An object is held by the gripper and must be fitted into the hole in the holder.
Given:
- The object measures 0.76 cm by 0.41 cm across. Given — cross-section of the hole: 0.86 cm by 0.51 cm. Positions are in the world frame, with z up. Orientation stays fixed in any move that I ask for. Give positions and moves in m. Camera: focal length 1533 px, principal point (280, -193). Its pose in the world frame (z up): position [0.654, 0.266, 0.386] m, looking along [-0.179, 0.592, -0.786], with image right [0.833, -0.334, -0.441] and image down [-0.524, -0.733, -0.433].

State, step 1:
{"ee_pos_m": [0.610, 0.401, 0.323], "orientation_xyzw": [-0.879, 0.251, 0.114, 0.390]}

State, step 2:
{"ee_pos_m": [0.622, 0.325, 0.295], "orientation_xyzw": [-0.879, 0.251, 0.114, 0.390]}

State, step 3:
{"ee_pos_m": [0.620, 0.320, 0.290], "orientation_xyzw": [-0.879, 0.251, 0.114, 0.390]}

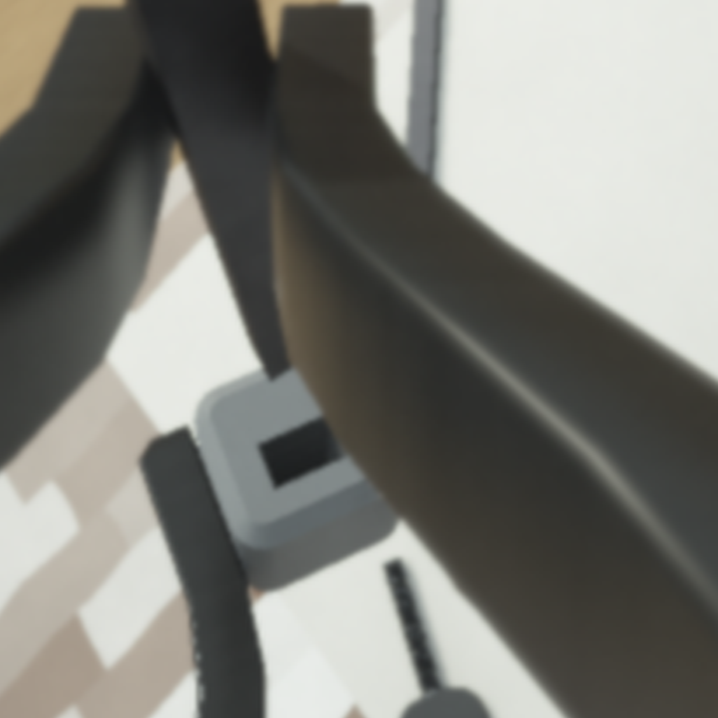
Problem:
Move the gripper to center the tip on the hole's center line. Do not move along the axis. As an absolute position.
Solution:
[0.619, 0.316, 0.290]

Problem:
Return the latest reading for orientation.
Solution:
[-0.879, 0.251, 0.114, 0.390]

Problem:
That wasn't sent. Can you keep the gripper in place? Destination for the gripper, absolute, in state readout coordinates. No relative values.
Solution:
[0.620, 0.320, 0.290]

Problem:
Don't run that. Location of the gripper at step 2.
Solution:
[0.622, 0.325, 0.295]
